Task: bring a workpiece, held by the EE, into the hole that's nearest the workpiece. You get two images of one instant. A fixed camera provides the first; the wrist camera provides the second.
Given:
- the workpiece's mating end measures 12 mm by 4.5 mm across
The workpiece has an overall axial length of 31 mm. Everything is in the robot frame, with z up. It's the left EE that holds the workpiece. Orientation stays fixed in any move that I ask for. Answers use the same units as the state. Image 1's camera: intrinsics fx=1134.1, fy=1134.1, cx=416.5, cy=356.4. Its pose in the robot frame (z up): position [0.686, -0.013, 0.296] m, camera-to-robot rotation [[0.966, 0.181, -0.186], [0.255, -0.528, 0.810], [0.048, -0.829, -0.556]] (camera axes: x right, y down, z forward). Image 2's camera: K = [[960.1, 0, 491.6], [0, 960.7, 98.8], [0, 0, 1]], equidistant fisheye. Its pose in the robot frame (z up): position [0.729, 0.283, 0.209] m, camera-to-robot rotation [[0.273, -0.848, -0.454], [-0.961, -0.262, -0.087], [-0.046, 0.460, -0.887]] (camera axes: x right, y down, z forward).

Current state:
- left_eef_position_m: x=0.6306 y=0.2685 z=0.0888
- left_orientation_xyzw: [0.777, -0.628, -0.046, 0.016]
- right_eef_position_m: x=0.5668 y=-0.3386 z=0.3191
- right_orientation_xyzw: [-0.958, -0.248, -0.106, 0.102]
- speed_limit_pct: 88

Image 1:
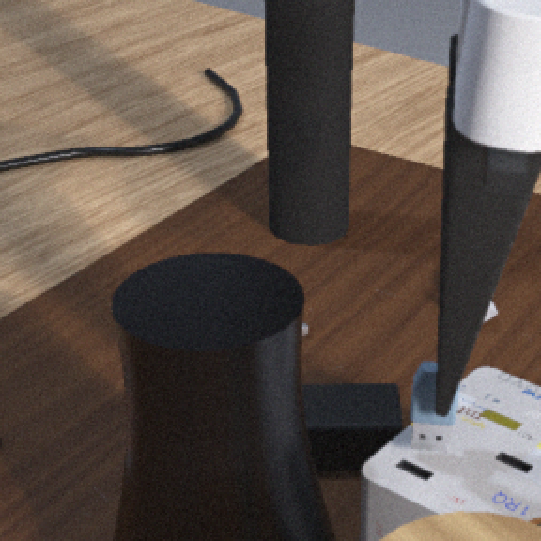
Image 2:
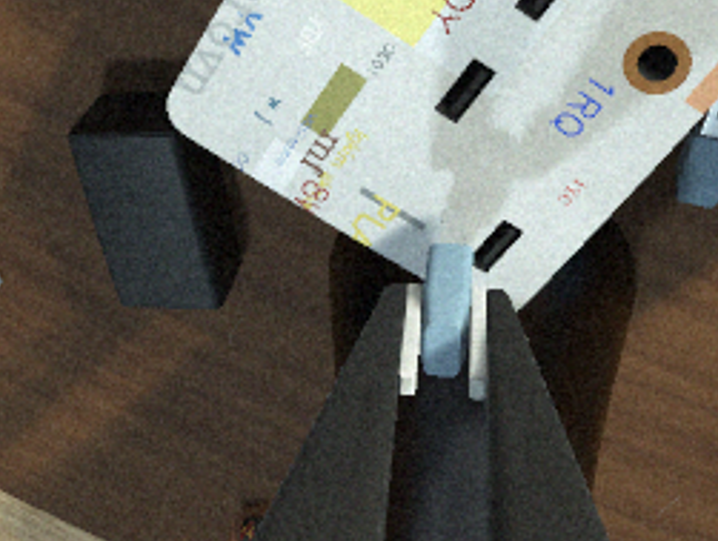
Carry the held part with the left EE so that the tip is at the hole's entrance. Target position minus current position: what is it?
x=-0.0026 y=-0.0082 z=-0.0039

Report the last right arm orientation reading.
[-0.958, -0.248, -0.106, 0.102]

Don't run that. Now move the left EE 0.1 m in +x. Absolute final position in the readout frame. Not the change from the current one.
x=0.7306 y=0.2685 z=0.0888
